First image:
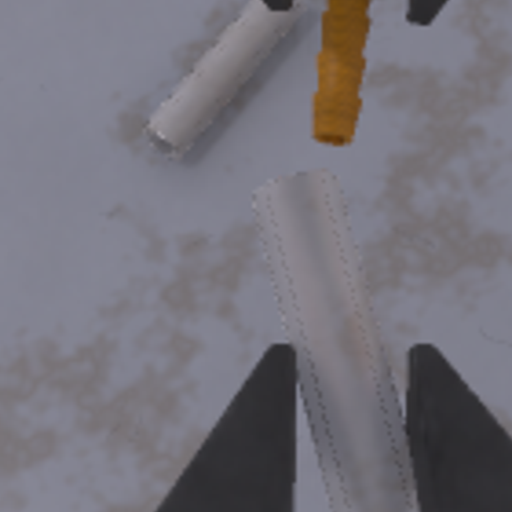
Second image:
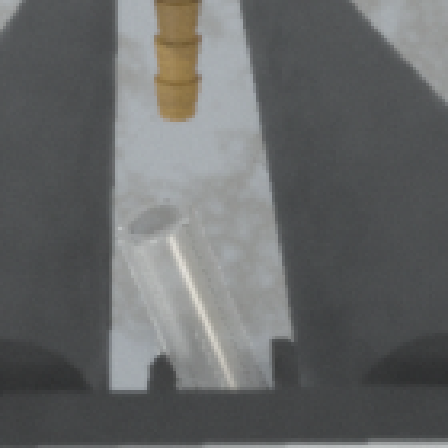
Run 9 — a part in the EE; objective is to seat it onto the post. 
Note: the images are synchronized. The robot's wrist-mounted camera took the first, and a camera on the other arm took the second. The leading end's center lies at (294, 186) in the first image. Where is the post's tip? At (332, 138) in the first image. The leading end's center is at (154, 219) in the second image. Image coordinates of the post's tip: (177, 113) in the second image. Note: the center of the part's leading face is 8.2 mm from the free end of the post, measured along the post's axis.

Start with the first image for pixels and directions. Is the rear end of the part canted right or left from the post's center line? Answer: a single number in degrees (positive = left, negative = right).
-21

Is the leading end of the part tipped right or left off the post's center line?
left

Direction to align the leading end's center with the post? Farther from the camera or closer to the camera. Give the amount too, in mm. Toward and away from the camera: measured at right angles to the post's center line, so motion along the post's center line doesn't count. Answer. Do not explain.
farther, 8.5 mm

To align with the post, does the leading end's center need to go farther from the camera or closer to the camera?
farther

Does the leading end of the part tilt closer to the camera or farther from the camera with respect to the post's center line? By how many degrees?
farther, 2 deg

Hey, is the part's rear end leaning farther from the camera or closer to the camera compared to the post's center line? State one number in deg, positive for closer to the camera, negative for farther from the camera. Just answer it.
2

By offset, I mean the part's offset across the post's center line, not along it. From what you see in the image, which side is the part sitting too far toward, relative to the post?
The left

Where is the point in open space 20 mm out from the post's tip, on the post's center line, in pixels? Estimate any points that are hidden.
(311, 325)

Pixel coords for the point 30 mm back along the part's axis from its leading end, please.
(372, 482)

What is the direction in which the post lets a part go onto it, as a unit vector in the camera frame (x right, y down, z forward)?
[0.10, -0.97, 0.23]

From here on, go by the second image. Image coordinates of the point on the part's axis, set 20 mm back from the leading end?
(219, 375)

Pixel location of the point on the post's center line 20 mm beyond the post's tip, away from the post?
(177, 277)

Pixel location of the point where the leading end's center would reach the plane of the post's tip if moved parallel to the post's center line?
(154, 148)

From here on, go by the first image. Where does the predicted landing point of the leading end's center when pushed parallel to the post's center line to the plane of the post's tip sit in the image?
(303, 107)

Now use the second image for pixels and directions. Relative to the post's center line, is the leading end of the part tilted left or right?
left

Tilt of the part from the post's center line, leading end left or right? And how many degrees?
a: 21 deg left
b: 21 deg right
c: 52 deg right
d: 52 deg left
a

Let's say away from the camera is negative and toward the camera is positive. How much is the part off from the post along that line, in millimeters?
+8.7 mm

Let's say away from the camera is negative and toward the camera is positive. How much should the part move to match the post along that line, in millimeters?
-8.7 mm
